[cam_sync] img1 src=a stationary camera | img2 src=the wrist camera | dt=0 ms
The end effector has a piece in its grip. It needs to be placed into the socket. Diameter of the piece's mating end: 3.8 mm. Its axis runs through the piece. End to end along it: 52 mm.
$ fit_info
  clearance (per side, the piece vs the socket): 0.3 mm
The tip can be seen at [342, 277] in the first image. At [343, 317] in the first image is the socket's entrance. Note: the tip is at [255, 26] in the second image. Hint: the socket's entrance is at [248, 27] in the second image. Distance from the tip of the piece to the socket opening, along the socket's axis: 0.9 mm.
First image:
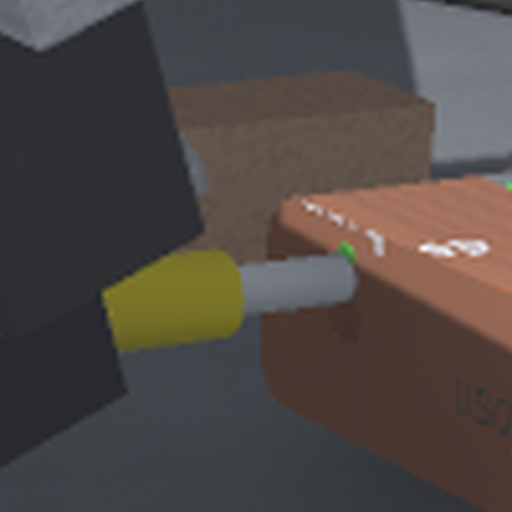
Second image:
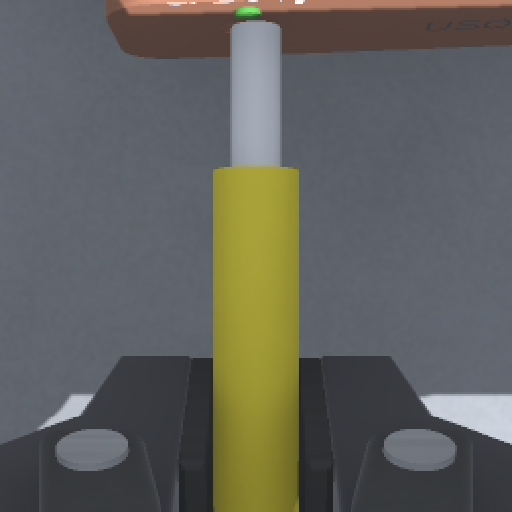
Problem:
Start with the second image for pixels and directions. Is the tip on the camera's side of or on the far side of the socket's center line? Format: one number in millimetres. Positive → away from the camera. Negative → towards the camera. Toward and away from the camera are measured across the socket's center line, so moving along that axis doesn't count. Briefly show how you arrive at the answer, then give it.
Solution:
The second image: tip at [255, 26], socket at [248, 27]
The first image: tip at [342, 277], socket at [343, 317]
Let g be the gap along the axis, d the offset away from the second image's camera, and s the offset to the right in the second image
s ≈ 0.6 mm
In the second image it looks -0.1 mm out along the axis: 0.97 g + 0.25 d = -0.1
In the first image it looks -3.1 mm across the axis (down is positive): 0.94 d + 0.35 s = -3.1
Solving: g = 0.8 mm, d = -3.5 mm
Answer: -3.5
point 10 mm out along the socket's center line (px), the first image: [239, 332]
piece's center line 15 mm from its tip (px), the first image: [179, 298]
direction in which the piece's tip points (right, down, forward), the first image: [0.81, -0.18, 0.56]
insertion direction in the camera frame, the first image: [0.79, -0.19, 0.59]
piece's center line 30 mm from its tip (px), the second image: [255, 409]
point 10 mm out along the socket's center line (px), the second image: [252, 151]
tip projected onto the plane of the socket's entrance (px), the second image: [255, 15]
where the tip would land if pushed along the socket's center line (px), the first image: [351, 276]
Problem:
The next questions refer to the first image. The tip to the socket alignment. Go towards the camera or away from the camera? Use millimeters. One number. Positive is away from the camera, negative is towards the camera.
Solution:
1.8
